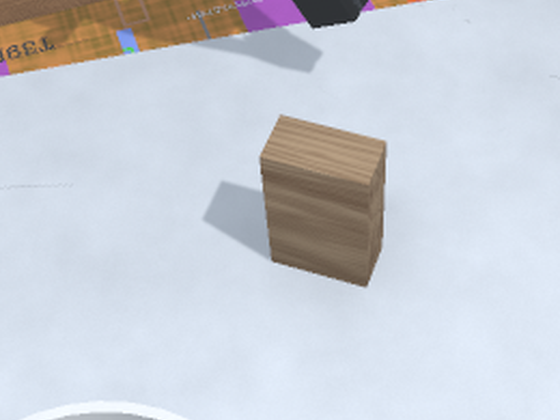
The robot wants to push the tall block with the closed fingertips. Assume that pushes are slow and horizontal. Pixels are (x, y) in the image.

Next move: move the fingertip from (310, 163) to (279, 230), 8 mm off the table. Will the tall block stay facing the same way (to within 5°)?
No.
